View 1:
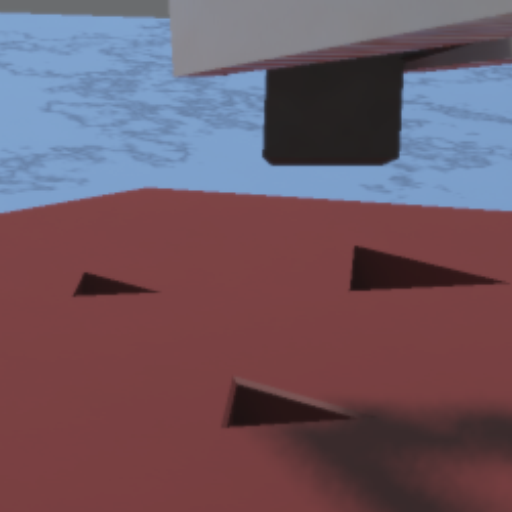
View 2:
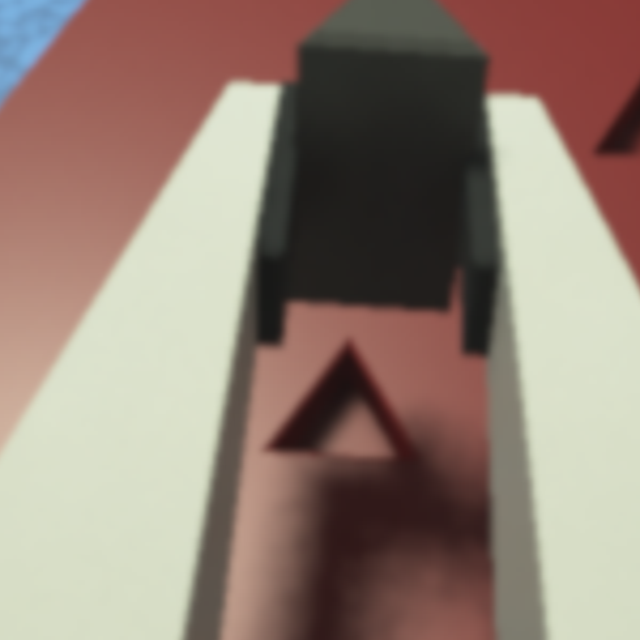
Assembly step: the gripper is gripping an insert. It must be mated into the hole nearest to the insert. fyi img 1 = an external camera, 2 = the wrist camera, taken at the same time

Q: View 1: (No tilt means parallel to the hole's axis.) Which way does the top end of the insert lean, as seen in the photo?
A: Left
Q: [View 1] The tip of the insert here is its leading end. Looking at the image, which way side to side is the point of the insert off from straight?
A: Right
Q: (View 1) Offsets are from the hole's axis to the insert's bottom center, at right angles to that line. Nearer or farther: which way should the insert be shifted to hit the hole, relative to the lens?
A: Nearer
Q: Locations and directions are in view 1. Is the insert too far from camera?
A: Yes
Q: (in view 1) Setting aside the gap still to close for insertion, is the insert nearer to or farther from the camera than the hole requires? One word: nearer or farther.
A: farther
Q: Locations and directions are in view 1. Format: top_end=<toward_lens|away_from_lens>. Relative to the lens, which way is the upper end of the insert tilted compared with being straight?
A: top_end=away_from_lens
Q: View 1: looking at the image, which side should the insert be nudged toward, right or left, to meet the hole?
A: left
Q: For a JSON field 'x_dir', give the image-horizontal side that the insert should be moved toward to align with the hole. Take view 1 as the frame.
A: left
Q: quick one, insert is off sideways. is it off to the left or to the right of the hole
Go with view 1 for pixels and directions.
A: to the right
